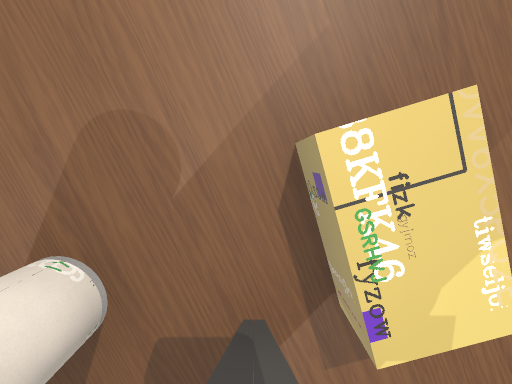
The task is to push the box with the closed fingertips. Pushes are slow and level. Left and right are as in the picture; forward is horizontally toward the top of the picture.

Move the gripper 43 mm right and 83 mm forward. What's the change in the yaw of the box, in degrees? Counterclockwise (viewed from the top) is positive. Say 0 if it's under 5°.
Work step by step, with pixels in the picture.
The push goes from [254, 324] to [336, 177].
In the picture, it goes mostly up.
The center of mass is at [391, 223]. Projected to the push's height, it's at [373, 215].
The push's line passes left of the center of mass.
Pushing up, left of the center of mass, turns it clockwise.
Answer: -25
